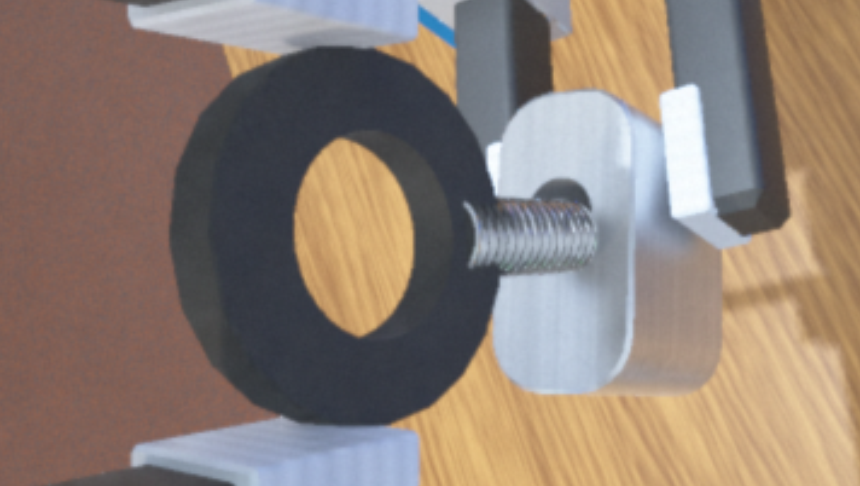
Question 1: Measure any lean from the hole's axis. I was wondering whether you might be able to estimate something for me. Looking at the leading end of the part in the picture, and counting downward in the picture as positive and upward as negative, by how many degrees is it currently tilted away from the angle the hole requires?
-10°

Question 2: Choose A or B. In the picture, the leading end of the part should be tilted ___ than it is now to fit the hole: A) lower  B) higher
A

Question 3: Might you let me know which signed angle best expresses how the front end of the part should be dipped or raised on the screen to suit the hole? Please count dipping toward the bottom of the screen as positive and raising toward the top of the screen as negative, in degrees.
+10°

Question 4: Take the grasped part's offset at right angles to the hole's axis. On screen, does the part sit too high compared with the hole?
No

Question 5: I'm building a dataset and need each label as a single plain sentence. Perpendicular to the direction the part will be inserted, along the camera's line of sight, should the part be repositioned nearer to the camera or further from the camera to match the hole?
It should be repositioned further from the camera.

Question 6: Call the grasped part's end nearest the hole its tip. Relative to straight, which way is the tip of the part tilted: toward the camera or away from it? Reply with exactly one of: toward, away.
toward

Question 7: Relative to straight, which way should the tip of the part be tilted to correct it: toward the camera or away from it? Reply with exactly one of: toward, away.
away
